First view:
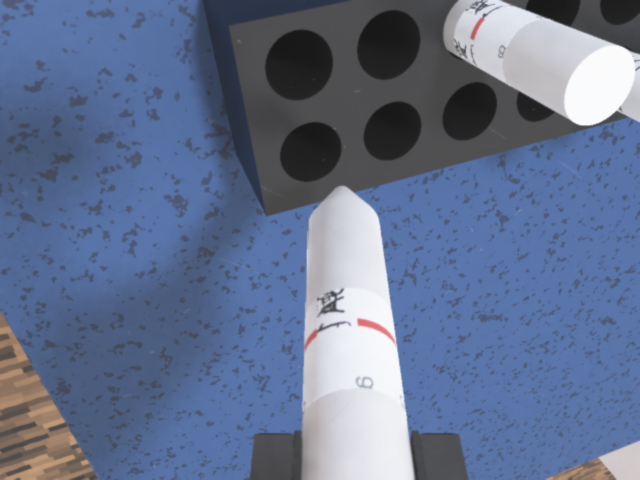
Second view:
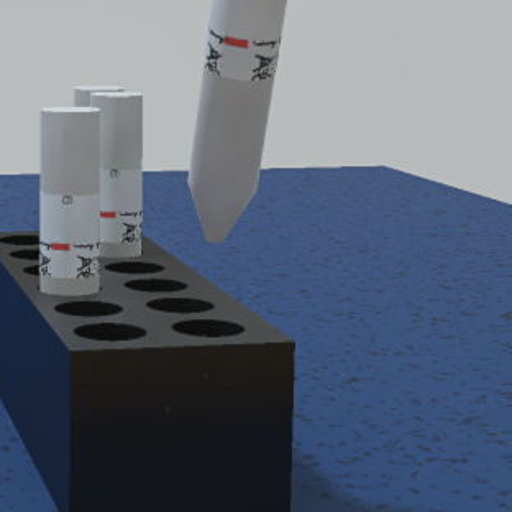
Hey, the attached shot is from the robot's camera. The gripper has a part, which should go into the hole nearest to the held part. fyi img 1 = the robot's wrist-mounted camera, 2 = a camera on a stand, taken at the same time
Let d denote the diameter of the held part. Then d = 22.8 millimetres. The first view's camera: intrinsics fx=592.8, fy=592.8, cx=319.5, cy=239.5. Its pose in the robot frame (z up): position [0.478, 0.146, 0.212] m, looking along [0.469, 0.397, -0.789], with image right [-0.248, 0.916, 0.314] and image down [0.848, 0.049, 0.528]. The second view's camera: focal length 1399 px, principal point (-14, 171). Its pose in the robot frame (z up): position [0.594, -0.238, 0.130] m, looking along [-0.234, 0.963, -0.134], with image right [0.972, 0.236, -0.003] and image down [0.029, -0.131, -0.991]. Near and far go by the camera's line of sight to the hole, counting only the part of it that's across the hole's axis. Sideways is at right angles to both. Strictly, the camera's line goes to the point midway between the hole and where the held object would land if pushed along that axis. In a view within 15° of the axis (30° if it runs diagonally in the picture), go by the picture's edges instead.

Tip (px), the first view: (341, 192)
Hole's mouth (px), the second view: (208, 328)
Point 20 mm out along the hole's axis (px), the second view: (209, 270)
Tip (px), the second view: (214, 239)
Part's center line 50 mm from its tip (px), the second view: (234, 103)
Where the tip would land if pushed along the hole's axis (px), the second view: (212, 326)
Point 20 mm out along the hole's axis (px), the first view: (328, 175)
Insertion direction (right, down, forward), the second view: [0.00, 0.99, 0.13]
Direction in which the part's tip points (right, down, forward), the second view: [-0.06, 0.90, 0.44]

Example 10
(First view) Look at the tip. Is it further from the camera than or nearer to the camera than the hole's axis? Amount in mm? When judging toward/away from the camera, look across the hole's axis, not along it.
Further, 2.3 mm

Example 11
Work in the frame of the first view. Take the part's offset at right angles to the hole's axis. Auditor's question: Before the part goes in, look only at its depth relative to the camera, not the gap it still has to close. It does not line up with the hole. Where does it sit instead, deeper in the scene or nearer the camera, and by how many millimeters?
Deeper in the scene, 2.3 mm
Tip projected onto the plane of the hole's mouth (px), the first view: (314, 156)
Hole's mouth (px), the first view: (311, 152)
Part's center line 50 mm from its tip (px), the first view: (346, 288)

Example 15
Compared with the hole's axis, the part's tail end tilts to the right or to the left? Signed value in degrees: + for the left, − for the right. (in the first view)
17

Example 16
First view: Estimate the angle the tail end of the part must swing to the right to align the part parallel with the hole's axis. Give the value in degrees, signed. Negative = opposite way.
17
